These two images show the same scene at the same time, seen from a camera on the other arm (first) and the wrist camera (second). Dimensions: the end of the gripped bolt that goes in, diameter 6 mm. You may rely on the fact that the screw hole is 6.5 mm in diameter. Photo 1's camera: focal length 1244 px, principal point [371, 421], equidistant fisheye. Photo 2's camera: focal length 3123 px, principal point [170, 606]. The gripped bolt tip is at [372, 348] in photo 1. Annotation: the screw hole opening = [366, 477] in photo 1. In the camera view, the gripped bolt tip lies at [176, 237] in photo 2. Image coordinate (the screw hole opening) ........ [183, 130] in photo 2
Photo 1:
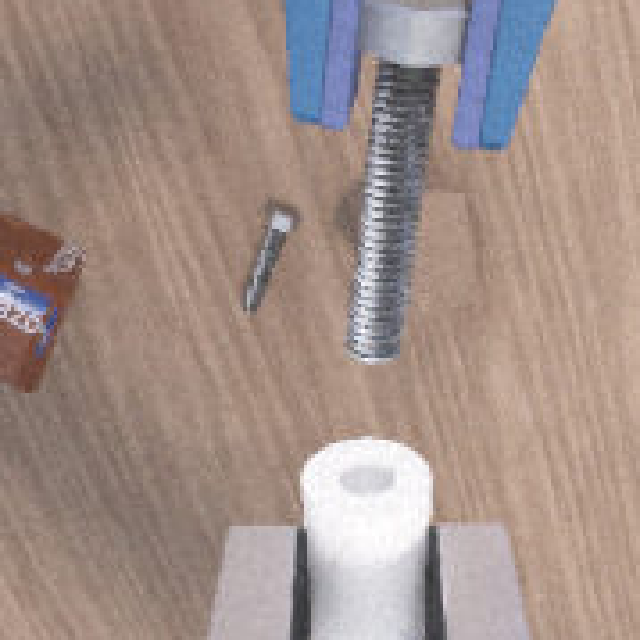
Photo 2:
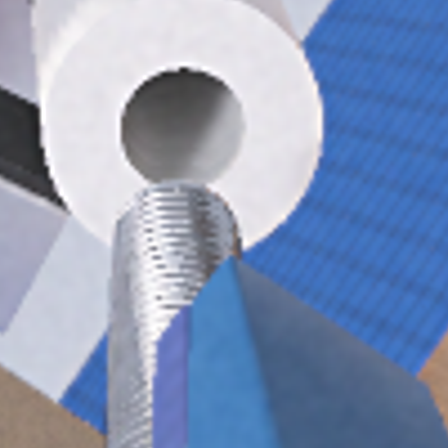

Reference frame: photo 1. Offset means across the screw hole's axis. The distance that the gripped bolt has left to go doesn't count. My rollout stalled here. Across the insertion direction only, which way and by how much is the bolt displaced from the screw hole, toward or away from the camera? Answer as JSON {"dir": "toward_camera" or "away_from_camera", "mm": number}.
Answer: {"dir": "toward_camera", "mm": 1}
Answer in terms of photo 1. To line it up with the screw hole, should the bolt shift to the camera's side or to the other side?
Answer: the other side
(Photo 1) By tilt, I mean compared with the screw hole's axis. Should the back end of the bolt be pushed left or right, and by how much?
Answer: Left, 7°
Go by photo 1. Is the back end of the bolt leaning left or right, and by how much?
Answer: Right, 7°
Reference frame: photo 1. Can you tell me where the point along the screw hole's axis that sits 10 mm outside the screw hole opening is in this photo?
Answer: [365, 403]
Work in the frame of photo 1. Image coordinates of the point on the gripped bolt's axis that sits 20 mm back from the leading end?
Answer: [395, 172]
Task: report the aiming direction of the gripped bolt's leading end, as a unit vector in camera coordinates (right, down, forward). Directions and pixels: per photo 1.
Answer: [-0.11, 0.80, 0.59]
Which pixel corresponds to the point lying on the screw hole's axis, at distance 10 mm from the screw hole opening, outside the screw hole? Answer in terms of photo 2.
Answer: [197, 186]
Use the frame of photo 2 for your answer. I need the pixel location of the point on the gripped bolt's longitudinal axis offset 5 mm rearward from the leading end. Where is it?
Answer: [176, 282]
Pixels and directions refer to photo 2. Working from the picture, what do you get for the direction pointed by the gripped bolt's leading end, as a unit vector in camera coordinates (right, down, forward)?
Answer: [0.00, -0.50, 0.87]
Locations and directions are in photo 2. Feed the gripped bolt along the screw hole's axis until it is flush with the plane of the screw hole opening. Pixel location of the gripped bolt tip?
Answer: [153, 131]
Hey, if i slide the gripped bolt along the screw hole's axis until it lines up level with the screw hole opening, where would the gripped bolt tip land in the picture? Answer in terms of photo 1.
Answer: [373, 484]
